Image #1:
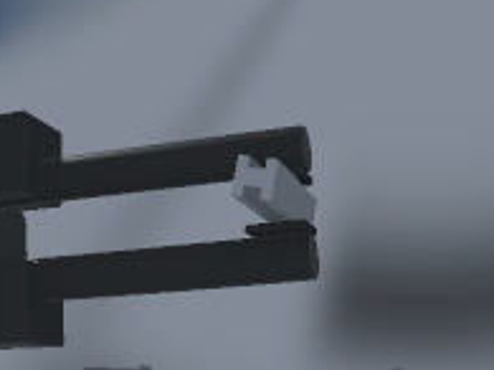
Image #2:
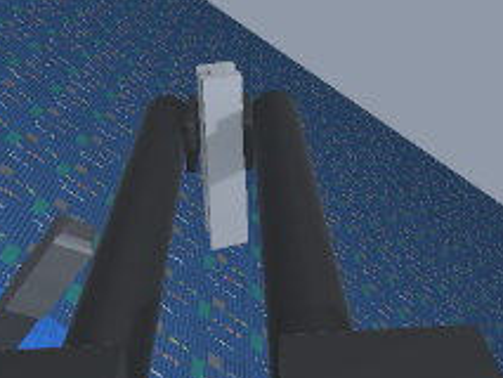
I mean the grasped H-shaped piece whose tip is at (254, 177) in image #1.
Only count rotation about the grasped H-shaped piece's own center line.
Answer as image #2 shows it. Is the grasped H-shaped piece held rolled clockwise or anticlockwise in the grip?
Anticlockwise
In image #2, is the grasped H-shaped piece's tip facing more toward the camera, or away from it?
Away
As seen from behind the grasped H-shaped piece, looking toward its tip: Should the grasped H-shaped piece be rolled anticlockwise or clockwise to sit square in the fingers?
Clockwise
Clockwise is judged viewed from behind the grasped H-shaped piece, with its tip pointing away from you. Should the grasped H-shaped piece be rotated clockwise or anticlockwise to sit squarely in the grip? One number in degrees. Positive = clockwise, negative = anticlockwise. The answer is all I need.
13.8
